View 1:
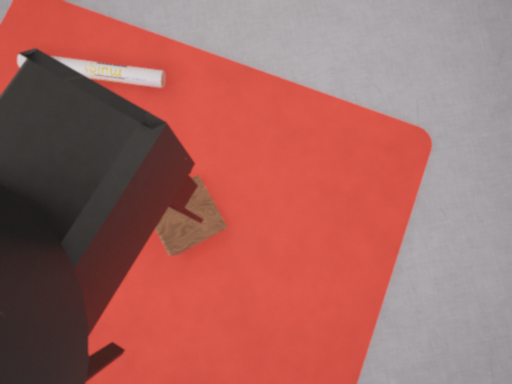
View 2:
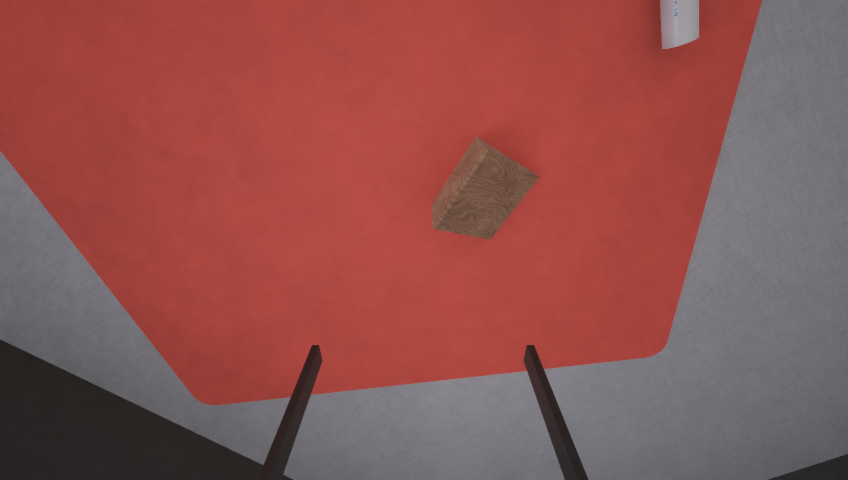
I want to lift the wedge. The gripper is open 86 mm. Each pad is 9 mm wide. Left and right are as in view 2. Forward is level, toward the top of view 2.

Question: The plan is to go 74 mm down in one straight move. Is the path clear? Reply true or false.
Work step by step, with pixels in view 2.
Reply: Path of the gripper's tip: (423, 352) to (423, 260)
Height above the table: 120 mm to 46 mm
Nothing is in the way.
Answer: true
